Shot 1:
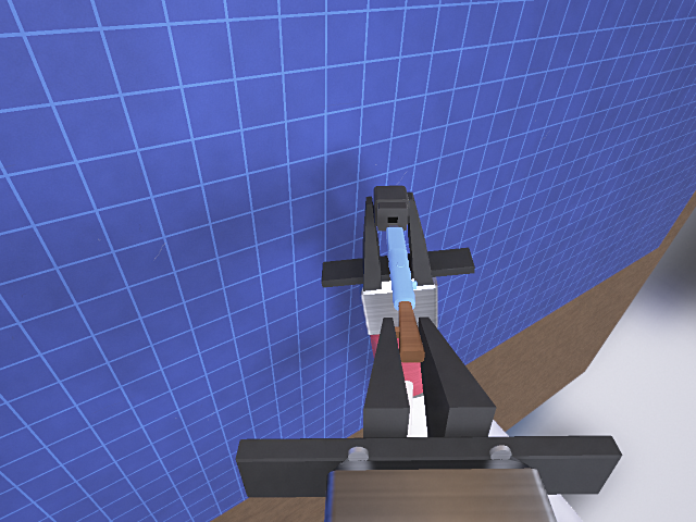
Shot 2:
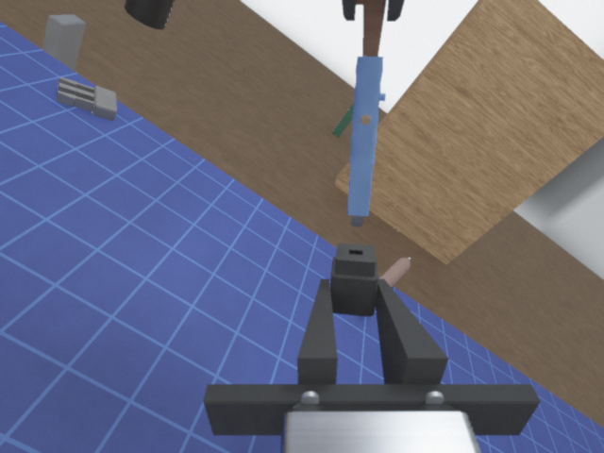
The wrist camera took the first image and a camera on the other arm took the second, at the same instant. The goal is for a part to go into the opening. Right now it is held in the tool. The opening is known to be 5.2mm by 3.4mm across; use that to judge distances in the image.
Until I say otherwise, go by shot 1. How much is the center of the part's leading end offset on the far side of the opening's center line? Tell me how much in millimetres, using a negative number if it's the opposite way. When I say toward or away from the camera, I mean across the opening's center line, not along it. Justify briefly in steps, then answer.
Shot 1: tip at (393, 227), opening at (392, 219)
Shot 2: tip at (356, 225), opening at (355, 252)
Let g be the gap along the axis, d the offset away from shot 1's camera, and s the offset to the right in shot 1
s ≈ -0.1 mm
In shot 1 it looks 3.6 mm out along the axis: 0.49 g + 0.87 d = 3.6
In shot 2 it looks 10.0 mm out along the axis: 0.87 g - 0.48 d + 0.09 s = 10.0
Solving: g = 10.5 mm, d = -1.8 mm
So: -1.8

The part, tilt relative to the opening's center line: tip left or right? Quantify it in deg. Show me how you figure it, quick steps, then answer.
Tip at (393, 227)
50 mm back along its center line: (402, 292)
If it were straight, that would be at (402, 291)
The difference has a component of 0.2 px left
At about 2.58 px/mm, that's 0.2 / 2.58 = 0.1 mm
Its tail end leans asin(0.1 / 50) = 0° that way
So: 0°

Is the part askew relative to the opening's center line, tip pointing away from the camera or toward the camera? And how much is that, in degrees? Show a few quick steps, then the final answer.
Tip at (393, 227)
50 mm back along its center line: (402, 292)
If it were straight, that would be at (402, 291)
The difference has a component of 0.7 px away from the camera
At about 2.01 px/mm, that's 0.7 / 2.01 = 0.3 mm
Its tail end leans asin(0.3 / 50) = 0° that way
So: 0°
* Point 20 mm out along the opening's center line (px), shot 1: (395, 240)
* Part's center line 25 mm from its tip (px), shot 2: (362, 160)
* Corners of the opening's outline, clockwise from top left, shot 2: (349, 249), (362, 250), (362, 255), (349, 254)
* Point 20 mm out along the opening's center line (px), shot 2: (359, 203)
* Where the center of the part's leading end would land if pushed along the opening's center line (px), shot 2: (354, 250)
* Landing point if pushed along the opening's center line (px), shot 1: (391, 216)
